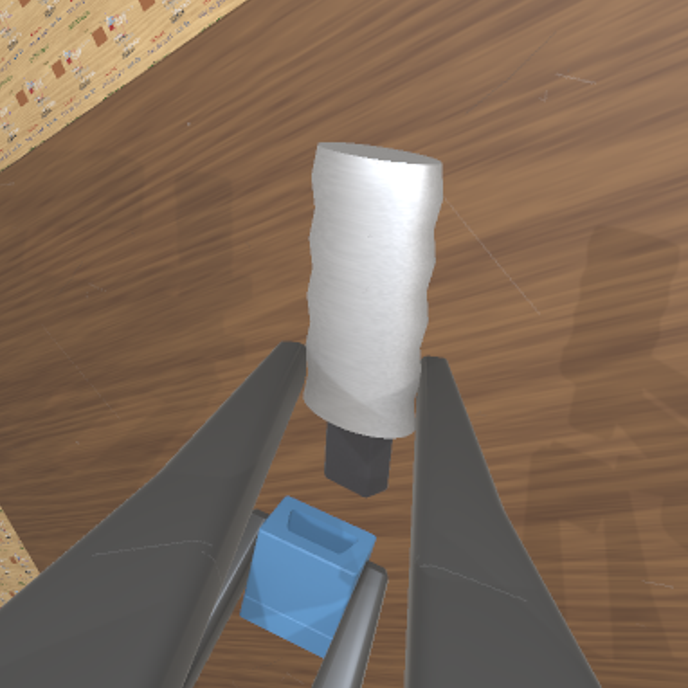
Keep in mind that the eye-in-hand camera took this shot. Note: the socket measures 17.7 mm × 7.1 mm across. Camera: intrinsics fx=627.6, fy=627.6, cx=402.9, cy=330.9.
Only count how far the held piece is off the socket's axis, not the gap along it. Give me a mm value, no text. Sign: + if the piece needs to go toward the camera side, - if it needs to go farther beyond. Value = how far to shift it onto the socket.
10
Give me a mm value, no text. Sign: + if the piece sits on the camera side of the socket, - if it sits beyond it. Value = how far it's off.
-10
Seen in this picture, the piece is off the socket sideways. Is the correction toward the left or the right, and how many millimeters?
Toward the left, 4 mm
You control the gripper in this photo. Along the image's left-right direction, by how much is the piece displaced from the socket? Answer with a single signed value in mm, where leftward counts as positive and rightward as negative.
-4 mm
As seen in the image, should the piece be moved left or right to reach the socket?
Left
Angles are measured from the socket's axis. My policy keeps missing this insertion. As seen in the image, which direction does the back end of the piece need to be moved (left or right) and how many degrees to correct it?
Right, 10 degrees
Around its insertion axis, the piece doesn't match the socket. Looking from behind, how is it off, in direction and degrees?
Clockwise by 16°
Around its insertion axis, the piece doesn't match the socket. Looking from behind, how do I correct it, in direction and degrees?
Counter-clockwise by 16°
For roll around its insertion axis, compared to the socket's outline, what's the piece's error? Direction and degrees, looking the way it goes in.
Clockwise 16°
